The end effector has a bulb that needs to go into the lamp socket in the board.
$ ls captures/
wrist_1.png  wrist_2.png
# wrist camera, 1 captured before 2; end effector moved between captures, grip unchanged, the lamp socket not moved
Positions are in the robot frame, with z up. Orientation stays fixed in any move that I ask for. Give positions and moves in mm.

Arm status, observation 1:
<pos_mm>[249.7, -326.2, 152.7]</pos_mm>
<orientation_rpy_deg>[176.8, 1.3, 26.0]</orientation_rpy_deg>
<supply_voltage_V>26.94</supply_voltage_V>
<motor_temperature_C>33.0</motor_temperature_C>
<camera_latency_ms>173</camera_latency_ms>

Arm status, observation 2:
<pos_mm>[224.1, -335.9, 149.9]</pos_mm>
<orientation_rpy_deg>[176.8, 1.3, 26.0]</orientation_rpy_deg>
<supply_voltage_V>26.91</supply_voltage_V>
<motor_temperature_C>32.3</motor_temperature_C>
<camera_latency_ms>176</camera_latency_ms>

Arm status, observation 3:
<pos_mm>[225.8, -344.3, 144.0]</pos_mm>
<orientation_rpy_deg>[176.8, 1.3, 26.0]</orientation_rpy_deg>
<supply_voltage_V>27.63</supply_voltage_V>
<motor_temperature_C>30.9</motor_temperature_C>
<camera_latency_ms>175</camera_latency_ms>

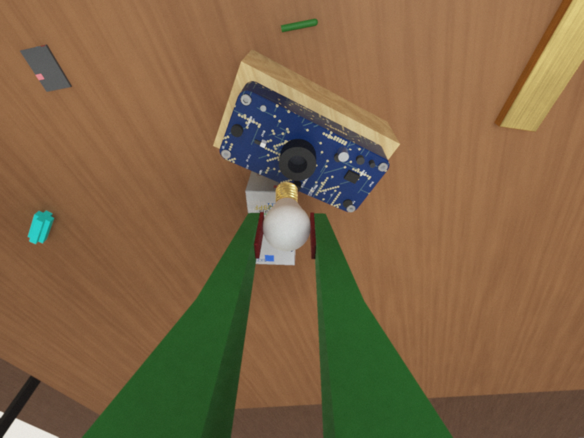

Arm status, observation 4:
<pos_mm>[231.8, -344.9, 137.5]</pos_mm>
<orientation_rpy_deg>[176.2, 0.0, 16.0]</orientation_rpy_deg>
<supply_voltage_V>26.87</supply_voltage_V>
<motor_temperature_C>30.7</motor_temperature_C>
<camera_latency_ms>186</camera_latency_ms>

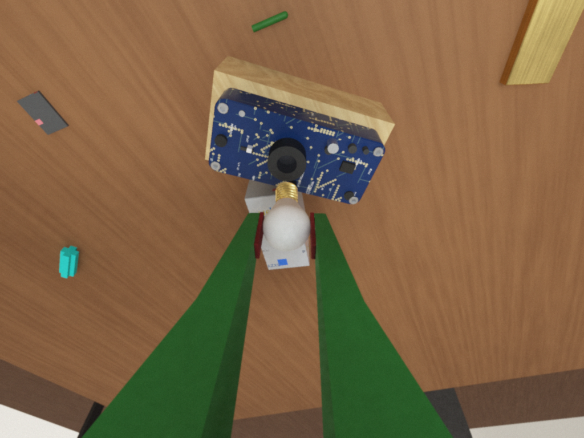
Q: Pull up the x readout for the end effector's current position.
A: 231.8 mm

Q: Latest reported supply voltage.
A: 26.87 V

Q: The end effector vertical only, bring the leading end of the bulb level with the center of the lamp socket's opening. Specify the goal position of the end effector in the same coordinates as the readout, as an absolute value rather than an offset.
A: [231.8, -344.9, 103.7]

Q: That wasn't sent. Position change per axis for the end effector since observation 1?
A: [-17.9, -18.7, -15.2]

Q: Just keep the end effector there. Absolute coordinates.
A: [231.8, -344.9, 137.5]
